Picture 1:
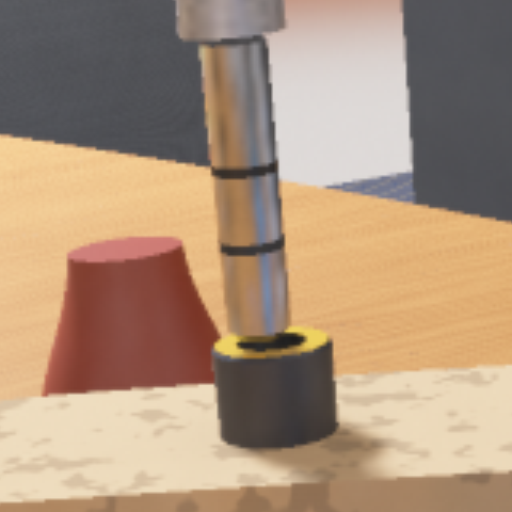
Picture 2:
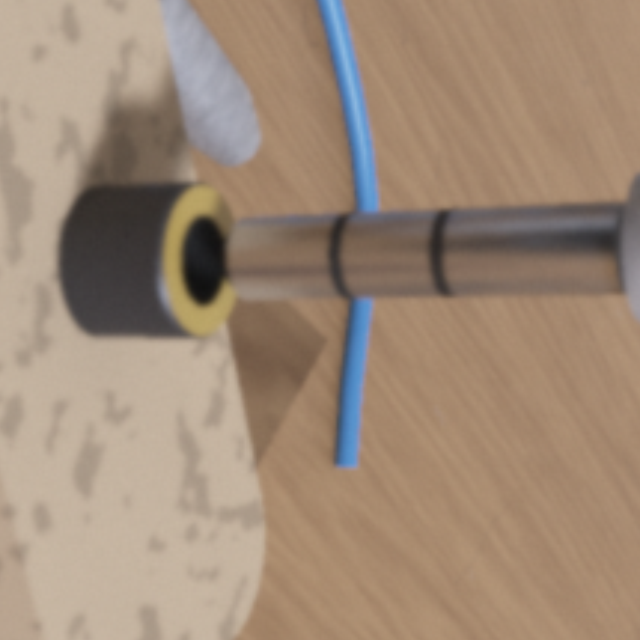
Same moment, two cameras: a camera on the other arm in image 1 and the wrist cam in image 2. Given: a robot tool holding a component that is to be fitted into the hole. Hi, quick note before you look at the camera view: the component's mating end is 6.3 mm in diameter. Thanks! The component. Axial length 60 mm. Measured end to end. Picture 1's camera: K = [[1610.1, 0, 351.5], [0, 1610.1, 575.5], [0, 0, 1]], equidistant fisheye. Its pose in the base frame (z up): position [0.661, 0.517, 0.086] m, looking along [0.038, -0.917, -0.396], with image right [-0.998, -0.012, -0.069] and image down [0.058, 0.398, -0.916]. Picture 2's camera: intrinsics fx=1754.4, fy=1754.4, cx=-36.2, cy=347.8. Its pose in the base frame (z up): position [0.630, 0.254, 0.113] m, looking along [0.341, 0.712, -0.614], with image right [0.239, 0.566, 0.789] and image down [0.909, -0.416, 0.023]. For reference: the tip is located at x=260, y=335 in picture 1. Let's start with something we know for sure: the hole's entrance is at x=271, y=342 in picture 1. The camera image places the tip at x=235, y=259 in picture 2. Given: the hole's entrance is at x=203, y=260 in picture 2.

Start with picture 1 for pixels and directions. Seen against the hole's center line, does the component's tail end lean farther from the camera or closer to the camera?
Closer
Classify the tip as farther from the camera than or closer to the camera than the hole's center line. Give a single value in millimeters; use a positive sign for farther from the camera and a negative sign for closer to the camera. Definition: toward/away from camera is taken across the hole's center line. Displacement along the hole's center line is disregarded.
-2
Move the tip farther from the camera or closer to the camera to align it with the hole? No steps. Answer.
Farther
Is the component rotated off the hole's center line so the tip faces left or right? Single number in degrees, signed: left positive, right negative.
0
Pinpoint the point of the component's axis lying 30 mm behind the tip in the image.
x=232, y=32
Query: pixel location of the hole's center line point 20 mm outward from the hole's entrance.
x=254, y=143
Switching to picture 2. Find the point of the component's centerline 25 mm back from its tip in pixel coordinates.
x=566, y=249
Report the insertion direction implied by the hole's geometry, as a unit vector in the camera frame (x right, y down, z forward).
[-0.79, -0.02, 0.61]
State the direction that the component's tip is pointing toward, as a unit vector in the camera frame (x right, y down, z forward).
[-0.82, 0.00, 0.58]
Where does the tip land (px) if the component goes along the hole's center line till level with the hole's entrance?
x=219, y=259
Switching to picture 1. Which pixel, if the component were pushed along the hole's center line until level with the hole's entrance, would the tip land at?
x=261, y=348
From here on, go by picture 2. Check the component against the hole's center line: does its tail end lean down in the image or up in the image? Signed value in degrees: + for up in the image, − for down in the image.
1
